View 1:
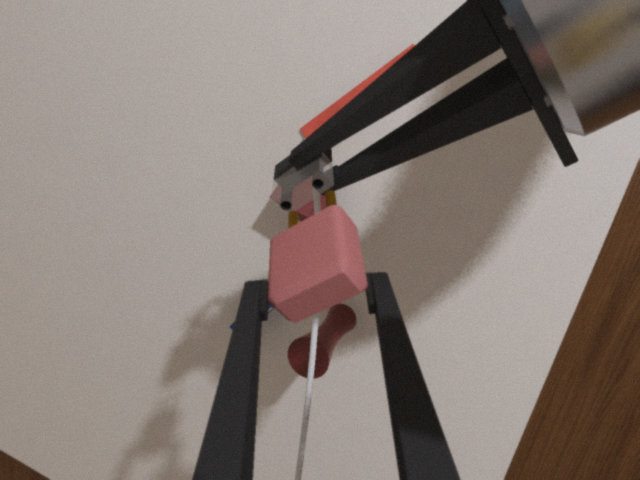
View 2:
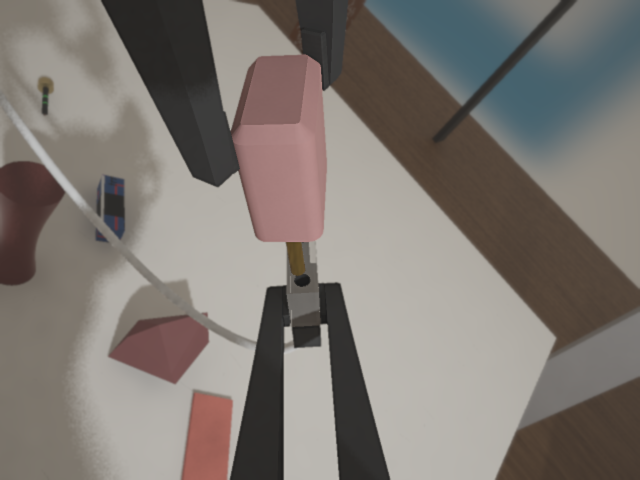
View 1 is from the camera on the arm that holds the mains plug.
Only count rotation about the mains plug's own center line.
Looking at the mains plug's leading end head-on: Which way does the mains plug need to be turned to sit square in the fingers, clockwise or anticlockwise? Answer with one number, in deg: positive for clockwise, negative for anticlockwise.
-29
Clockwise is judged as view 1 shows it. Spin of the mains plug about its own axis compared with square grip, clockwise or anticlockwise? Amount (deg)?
Anticlockwise, 29°
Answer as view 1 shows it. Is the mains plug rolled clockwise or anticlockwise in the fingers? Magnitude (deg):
Anticlockwise, 29°
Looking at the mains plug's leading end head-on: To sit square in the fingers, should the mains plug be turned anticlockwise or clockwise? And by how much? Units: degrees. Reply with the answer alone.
Anticlockwise, 29°
